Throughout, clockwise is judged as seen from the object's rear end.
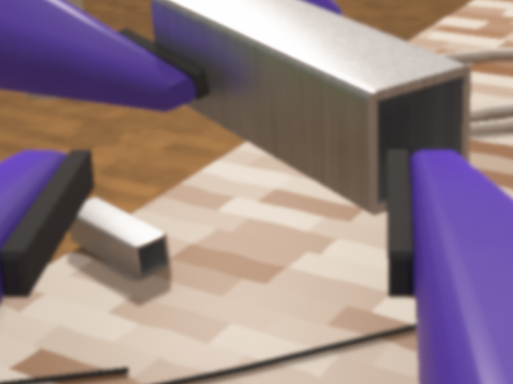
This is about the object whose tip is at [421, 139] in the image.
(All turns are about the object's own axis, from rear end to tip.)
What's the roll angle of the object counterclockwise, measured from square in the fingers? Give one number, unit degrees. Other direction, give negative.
9.8
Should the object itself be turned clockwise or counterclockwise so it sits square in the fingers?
clockwise
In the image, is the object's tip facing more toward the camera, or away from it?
toward
